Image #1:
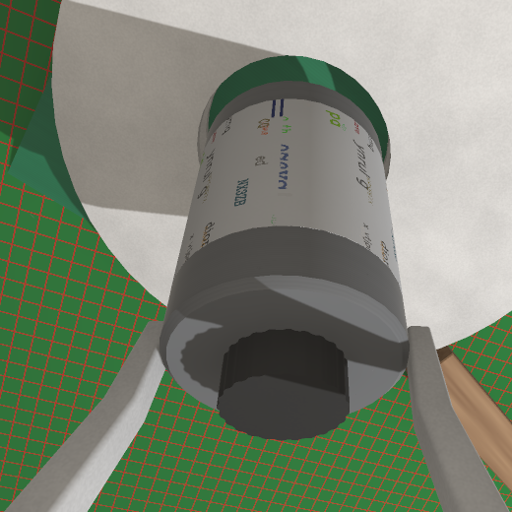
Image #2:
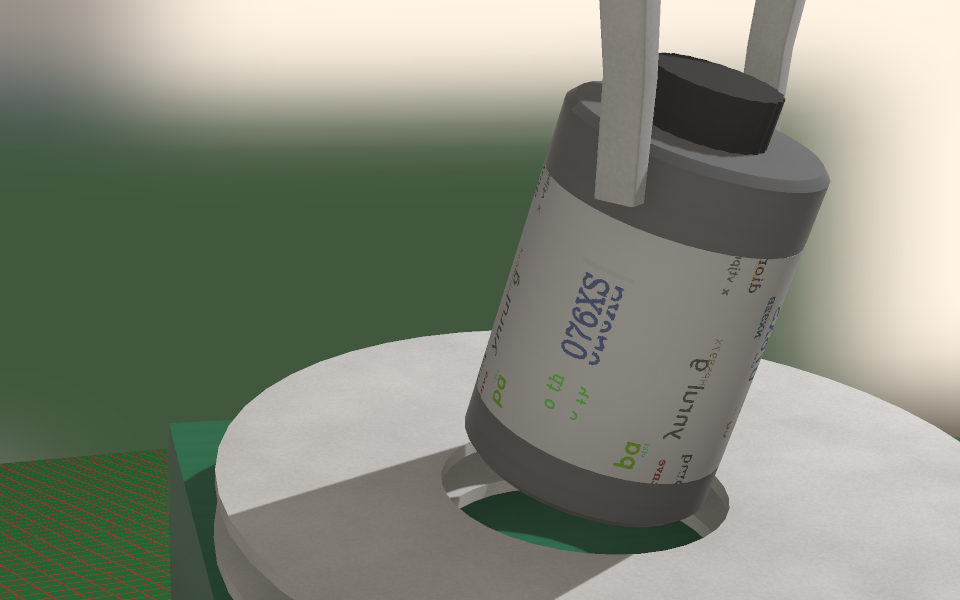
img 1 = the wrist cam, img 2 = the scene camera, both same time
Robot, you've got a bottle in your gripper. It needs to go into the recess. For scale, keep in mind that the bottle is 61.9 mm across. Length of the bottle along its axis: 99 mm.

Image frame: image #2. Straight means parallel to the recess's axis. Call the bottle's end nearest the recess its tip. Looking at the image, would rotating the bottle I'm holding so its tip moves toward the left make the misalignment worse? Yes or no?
Yes

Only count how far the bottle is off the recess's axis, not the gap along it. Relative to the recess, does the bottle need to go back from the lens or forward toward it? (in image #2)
Forward toward the lens, 1.3 mm.

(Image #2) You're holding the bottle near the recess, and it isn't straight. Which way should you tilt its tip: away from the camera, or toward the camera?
toward

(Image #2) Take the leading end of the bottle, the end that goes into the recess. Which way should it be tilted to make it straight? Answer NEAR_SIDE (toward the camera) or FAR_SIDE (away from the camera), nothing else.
NEAR_SIDE

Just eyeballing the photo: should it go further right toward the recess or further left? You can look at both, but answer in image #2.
It should go further right.

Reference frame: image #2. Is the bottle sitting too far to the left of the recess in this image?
Yes

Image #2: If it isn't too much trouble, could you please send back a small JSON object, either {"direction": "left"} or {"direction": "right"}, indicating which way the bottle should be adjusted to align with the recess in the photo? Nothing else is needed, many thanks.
{"direction": "right"}
